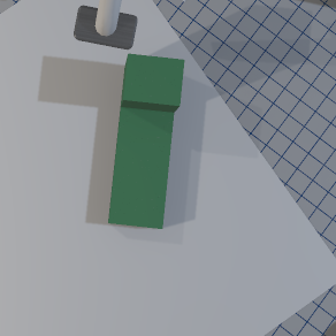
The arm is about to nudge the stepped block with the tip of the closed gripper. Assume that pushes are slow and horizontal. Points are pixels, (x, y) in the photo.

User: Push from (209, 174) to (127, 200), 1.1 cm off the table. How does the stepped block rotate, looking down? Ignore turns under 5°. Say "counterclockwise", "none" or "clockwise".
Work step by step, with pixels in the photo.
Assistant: In the photo, it goes mostly left.
The center of mass is at (146, 120).
The push's line passes below the center of mass.
Pushing left, below the center of mass, turns it clockwise.
Answer: clockwise
